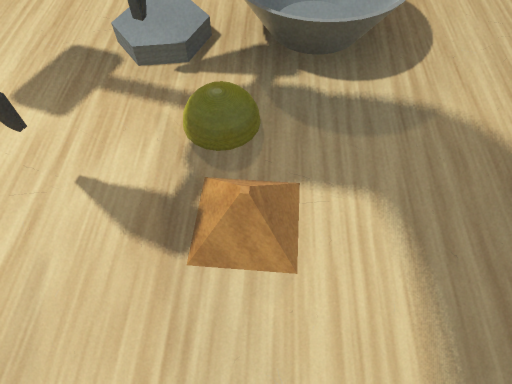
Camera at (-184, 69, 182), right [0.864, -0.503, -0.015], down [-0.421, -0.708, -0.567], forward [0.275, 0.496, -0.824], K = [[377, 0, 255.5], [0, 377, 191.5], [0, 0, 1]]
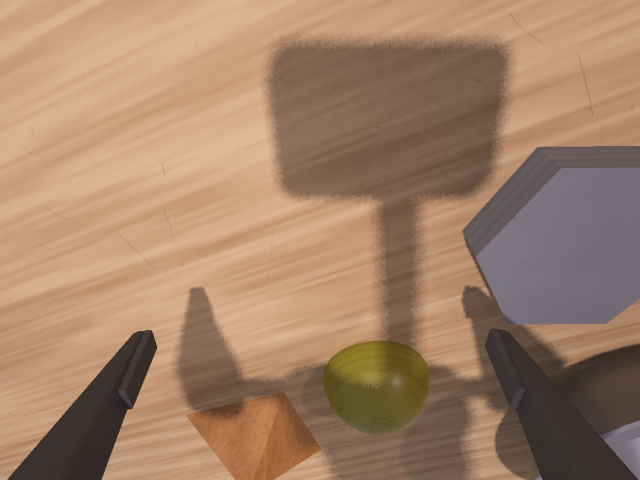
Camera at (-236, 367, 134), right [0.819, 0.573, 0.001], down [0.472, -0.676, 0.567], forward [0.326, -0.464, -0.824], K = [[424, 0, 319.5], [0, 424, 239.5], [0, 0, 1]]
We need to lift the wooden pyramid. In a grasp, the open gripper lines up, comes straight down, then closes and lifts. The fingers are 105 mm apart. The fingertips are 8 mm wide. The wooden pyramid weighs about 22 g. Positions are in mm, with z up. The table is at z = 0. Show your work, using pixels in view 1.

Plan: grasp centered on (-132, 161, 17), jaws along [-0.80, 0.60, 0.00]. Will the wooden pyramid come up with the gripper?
Open fingertips: (160, 195) and (361, 214)
Their height above the table: 17 mm
Way in: clear.
The fingers overlap it by 14 mm from their tips.
They meet a corner or a slope.
That's too steep for friction to hold.
Answer: No.
